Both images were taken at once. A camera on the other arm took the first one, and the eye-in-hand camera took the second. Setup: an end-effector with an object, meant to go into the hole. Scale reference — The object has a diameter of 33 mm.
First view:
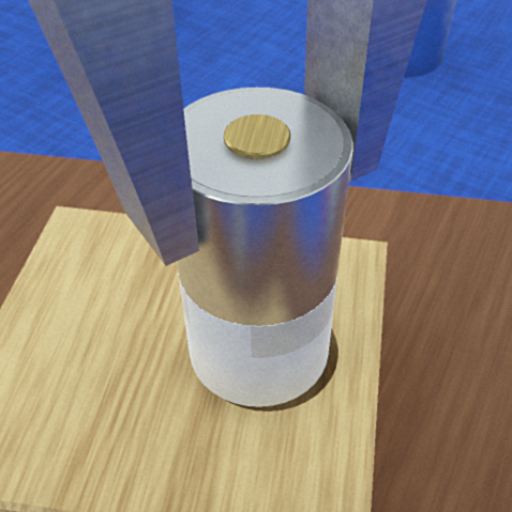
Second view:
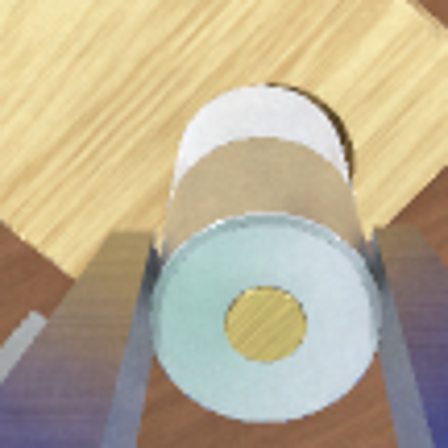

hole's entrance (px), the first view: [267, 349]
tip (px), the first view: [259, 347]
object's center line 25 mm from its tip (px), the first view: [258, 277]
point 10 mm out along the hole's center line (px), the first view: [267, 324]
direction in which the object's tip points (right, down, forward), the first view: [0.00, 0.67, 0.74]
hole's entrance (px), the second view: [270, 164]
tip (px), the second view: [260, 164]
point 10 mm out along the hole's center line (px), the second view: [270, 183]
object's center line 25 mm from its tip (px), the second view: [262, 215]
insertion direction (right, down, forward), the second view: [0.01, -0.27, 0.96]
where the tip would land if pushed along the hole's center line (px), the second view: [260, 161]
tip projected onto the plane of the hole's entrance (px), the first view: [259, 351]
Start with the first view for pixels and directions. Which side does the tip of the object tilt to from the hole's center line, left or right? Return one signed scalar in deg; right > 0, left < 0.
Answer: -1
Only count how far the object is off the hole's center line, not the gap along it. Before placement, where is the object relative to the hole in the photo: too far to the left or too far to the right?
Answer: It's too far to the left.
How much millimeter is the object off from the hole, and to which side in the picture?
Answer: 2.0 mm to the left
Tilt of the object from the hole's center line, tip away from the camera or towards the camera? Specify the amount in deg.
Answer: 0°
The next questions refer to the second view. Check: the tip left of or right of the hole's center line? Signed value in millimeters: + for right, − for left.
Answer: -1.9
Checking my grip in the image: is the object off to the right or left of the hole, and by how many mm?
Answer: Left, 1.9 mm
